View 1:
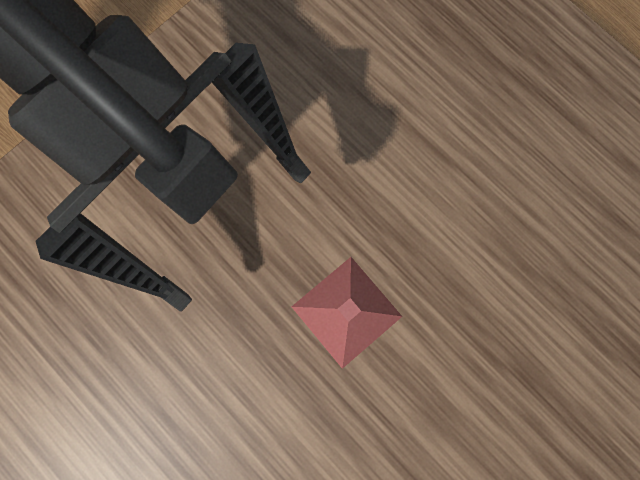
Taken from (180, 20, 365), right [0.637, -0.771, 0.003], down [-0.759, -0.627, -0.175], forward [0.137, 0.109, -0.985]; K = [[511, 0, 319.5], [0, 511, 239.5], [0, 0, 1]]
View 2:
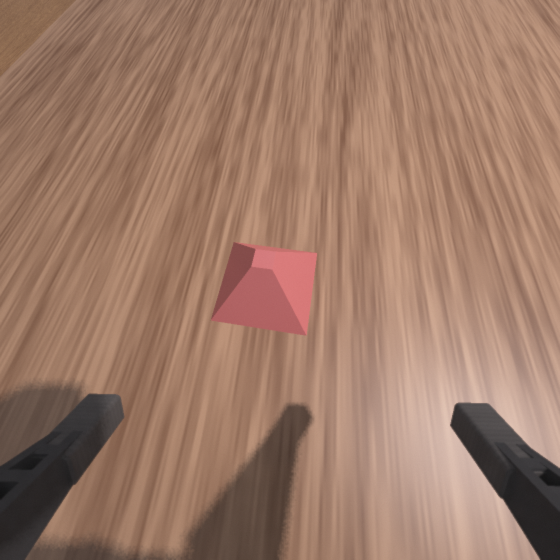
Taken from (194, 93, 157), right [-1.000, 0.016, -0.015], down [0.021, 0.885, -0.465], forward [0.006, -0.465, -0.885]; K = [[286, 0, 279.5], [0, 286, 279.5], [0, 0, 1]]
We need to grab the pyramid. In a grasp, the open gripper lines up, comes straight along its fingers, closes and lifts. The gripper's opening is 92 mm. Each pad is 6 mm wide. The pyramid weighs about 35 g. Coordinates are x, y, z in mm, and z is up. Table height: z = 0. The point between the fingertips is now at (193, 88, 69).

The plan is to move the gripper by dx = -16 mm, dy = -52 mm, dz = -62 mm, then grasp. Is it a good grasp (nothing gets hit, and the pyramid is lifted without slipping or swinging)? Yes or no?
No

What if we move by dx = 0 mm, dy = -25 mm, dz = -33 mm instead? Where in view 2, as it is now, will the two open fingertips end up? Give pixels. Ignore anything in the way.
(176, 347) and (392, 351)

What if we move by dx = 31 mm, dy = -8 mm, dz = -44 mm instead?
(107, 395) and (319, 400)
